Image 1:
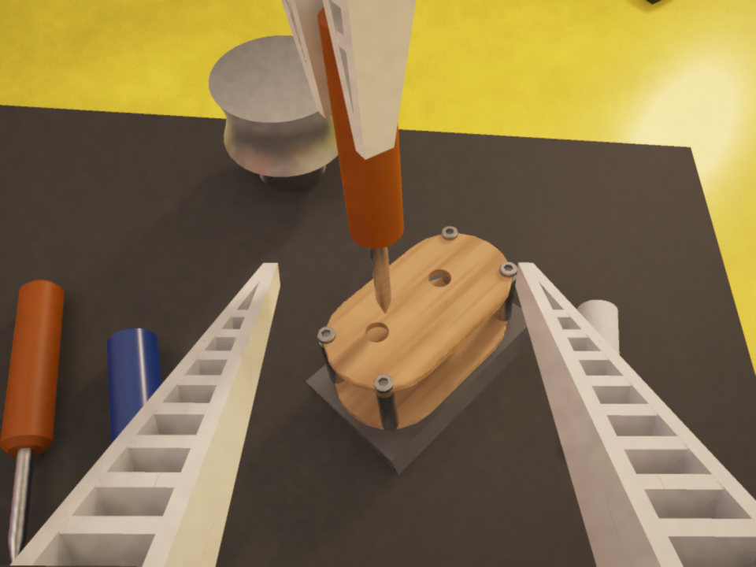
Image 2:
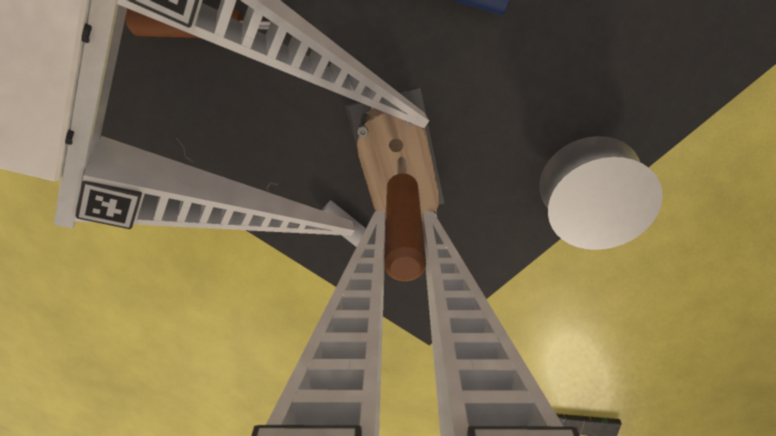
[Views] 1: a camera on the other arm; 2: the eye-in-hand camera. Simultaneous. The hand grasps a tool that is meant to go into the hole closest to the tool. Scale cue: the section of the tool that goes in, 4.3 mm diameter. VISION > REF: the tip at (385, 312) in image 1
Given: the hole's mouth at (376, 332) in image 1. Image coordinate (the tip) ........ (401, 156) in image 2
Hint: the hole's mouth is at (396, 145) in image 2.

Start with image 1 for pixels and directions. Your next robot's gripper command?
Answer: Shift the tool 3.1 mm left and 4.1 mm towards the camera. Then push it straight in.
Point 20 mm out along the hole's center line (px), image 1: (369, 286)
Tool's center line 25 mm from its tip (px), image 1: (378, 250)
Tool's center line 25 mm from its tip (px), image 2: (402, 179)
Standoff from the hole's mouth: 2.6 mm
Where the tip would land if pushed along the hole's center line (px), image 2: (401, 154)
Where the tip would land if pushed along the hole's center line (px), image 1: (386, 318)
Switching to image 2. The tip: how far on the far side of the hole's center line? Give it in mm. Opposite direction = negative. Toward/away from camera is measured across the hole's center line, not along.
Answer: 4.5
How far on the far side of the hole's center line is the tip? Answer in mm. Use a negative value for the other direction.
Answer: 4.5
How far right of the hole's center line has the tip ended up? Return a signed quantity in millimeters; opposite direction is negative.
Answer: 2.4
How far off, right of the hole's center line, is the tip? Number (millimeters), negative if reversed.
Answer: 2.4
